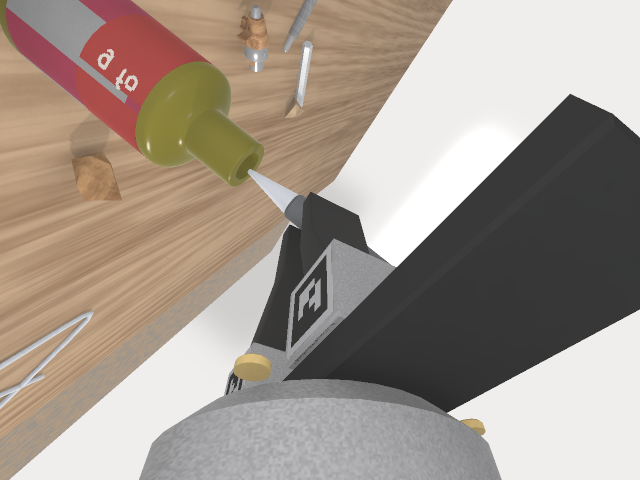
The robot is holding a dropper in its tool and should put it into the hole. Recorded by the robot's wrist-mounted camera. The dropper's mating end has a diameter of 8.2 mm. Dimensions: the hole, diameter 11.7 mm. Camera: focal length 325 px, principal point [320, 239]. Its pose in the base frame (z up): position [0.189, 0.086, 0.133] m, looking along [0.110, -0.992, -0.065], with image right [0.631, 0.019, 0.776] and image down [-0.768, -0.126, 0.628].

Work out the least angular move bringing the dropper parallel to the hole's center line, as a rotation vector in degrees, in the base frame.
[1, 0, 0]
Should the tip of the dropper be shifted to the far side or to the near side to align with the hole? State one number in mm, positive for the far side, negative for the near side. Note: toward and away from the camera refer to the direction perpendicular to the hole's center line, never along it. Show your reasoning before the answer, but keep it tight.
Tip at [249, 170], hole at [247, 166]
Gap along the axis ≈ 1.9 mm
Pushed straight in, it lands at [245, 167]
Its miss has a component of 1.4 px to the near side
Scale that way ≈ 1.09 px/mm
Offset = 1.4 / 1.09 = 1.3 mm
Answer: 1.3
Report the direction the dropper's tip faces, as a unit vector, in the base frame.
[-0.01, -0.01, -1.00]
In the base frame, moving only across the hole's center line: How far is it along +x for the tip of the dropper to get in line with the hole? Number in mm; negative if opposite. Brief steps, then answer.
Move toward the bottom of the picture ≈ -0.8 mm, along [-0.99, -0.14, 0.00]
Move to the far side ≈ 1.3 mm, along [0.14, -0.99, 0.00]
x: -0.8 × -0.99 + 1.3 × 0.14 = 1.0 mm
Answer: 1.0
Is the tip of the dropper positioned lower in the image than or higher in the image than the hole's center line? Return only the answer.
lower
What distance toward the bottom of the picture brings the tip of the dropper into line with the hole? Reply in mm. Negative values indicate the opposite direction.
-0.8
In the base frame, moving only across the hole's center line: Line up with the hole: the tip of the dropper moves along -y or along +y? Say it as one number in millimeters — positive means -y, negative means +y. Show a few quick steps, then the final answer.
Move toward the bottom of the picture ≈ -0.8 mm, along [-0.99, -0.14, 0.00]
Move to the far side ≈ 1.3 mm, along [0.14, -0.99, 0.00]
y: -0.8 × -0.14 + 1.3 × -0.99 = -1.2 mm
Answer: 1.2
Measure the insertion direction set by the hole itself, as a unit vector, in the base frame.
[0.00, 0.00, -1.00]
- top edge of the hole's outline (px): [257, 153]
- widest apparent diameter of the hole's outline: 33 px
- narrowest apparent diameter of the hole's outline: 12 px
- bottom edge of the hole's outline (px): [237, 179]
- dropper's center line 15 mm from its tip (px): [282, 197]
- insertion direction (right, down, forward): [-0.78, -0.63, 0.06]
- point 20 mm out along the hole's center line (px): [291, 201]
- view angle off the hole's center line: 69°
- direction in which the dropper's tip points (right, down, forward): [-0.78, -0.62, 0.08]
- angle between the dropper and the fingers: 63°
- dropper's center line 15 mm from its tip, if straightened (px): [282, 197]
